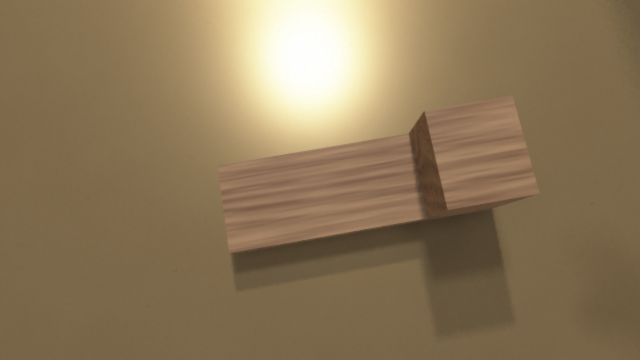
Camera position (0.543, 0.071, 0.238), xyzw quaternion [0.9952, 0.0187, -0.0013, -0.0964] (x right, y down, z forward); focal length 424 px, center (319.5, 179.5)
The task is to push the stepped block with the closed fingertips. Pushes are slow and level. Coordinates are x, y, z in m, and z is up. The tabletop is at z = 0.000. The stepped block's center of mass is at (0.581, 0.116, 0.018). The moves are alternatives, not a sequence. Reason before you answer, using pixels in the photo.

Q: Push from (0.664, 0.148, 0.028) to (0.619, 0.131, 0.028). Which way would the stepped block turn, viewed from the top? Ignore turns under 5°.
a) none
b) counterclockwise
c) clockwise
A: Center of mass: (396, 178)
Path: (559, 120) to (473, 149)
The line of the push goes through the center of mass.
That leaves almost no lever to turn it.
Answer: a

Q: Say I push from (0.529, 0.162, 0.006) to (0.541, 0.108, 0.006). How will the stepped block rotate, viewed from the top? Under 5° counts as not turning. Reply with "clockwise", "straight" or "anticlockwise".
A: Center of mass: (396, 178)
Path: (301, 100) to (318, 194)
Looking along the push, its line passes 0.042 m right of the center of mass.
Pushing on the right turns it counterclockwise.
Answer: anticlockwise

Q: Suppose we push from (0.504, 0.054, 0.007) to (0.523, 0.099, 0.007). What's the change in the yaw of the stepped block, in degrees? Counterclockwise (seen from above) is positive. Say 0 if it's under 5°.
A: Center of mass: (396, 178)
Path: (244, 293) to (286, 209)
Looking along the push, its line passes 0.046 m left of the center of mass.
Pushing on the left turns it clockwise.
Answer: -19

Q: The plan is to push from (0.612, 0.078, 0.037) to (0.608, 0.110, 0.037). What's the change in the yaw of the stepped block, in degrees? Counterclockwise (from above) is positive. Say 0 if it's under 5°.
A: Center of mass: (396, 178)
Path: (469, 252) to (458, 185)
Looking along the push, its line passes 0.025 m right of the center of mass.
Pushing on the right turns it counterclockwise.
Answer: 18
